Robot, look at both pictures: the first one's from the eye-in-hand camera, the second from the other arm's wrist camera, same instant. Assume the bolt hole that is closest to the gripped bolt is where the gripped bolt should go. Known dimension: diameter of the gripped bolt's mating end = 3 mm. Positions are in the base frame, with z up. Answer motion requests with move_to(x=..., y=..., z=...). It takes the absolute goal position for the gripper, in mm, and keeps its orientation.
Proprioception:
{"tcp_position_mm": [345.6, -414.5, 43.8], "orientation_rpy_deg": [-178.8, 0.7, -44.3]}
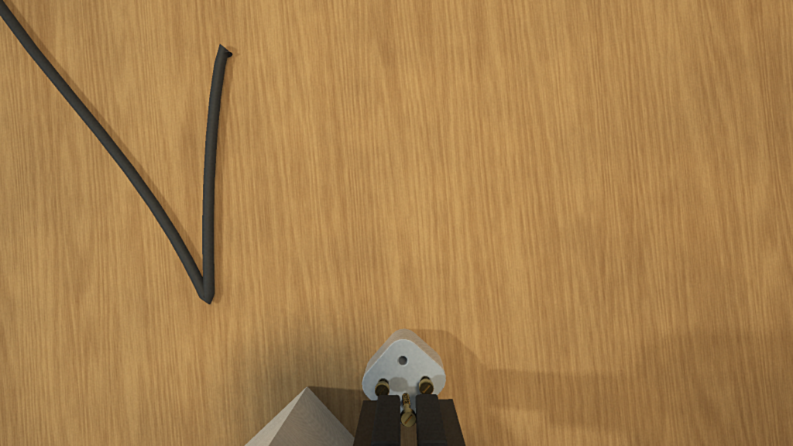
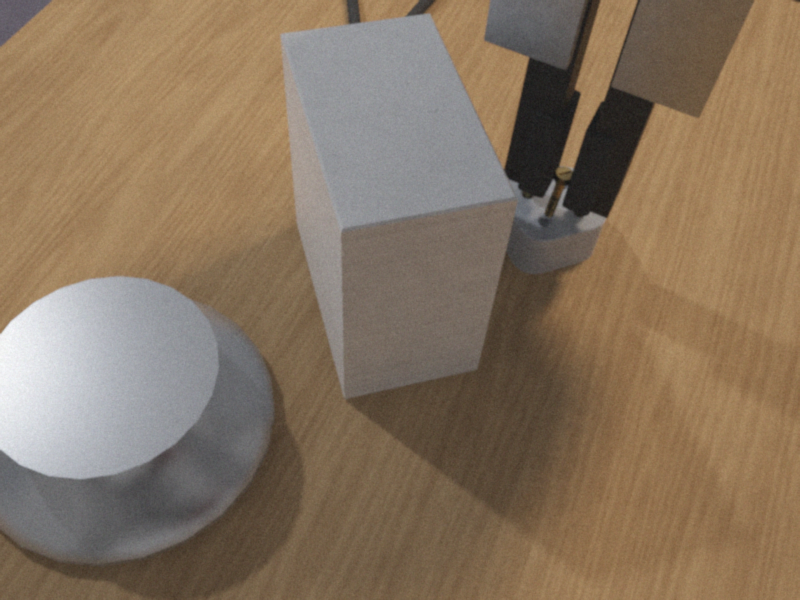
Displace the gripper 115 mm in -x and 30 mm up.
move_to(x=230.6, y=-414.5, z=73.8)
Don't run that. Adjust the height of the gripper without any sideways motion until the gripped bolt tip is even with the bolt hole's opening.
move_to(x=345.6, y=-414.5, z=43.6)
